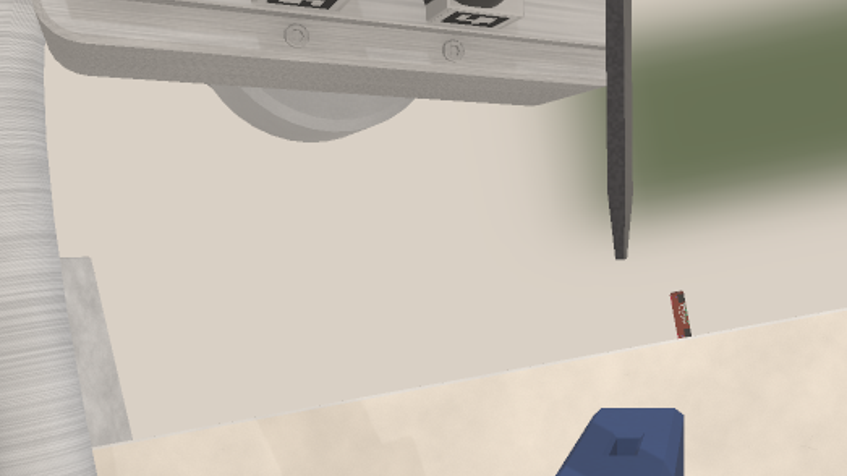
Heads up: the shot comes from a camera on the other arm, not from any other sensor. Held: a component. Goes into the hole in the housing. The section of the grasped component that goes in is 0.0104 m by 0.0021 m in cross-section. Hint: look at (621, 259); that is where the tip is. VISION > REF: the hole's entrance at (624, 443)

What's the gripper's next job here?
It's lined up and straight, so push it straight in.
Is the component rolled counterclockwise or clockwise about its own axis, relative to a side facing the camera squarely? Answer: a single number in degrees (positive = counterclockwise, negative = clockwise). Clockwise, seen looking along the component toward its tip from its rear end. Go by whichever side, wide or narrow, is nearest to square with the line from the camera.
-5.5
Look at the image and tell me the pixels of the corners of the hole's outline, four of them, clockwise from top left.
(616, 433), (640, 433), (632, 454), (607, 454)
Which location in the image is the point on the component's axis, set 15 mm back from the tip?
(620, 134)
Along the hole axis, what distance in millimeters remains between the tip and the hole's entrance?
22.8 mm
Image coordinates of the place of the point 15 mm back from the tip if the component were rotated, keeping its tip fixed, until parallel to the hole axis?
(620, 134)
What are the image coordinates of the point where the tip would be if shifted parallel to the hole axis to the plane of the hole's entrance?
(622, 443)
